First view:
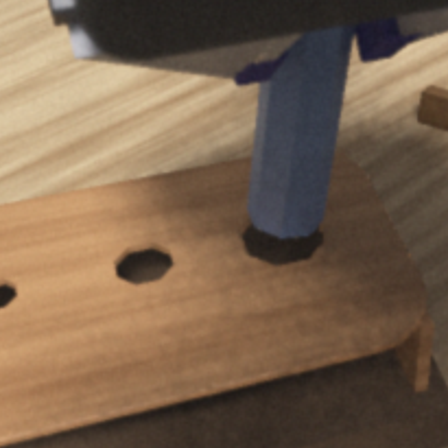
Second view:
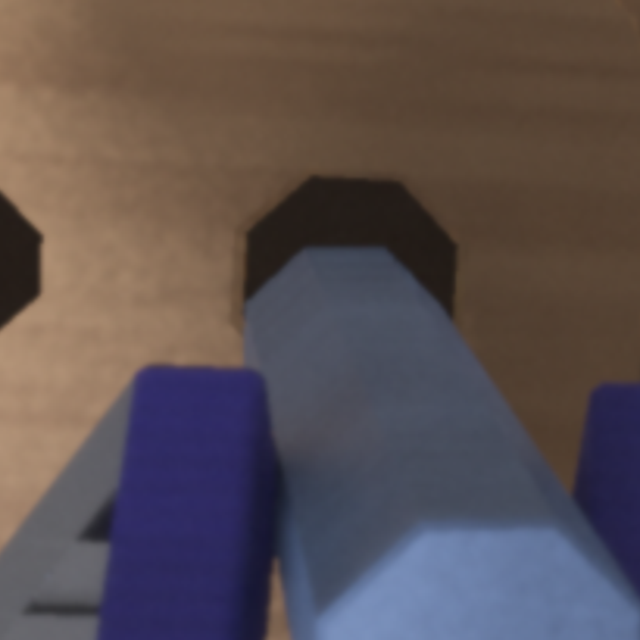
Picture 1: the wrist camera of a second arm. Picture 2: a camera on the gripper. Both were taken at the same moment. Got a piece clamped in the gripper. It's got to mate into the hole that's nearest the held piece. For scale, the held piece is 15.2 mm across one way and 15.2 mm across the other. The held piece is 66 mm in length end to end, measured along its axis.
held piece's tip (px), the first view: x=284, y=216
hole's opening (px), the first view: x=282, y=233
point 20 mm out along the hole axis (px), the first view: x=278, y=162
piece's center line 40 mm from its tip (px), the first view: x=307, y=44
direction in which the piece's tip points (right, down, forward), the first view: [-0.14, 0.77, 0.63]
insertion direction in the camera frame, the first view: [0.01, 0.71, 0.70]
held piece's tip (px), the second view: x=341, y=342
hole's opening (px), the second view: x=349, y=283
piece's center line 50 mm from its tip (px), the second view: x=432, y=561
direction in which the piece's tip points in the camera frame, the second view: [-0.23, -0.13, 0.96]
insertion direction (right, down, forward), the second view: [-0.06, -0.17, 0.98]
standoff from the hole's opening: 0.76 cm
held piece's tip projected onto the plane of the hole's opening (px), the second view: x=348, y=317
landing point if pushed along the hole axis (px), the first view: x=286, y=242

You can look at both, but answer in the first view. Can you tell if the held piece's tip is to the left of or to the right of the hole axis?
right

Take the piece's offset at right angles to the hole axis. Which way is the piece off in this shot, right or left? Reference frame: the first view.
It's off to the right.

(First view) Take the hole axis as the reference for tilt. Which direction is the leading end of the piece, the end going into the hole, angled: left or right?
left

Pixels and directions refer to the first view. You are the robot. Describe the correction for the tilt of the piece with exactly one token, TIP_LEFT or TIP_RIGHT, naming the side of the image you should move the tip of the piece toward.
TIP_RIGHT

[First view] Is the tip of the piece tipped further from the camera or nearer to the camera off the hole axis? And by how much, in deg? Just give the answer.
nearer, 5°

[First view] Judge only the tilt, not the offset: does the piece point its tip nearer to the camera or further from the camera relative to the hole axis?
nearer

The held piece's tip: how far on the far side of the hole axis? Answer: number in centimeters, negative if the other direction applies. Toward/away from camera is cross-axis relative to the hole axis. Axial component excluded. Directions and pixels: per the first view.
-0.28
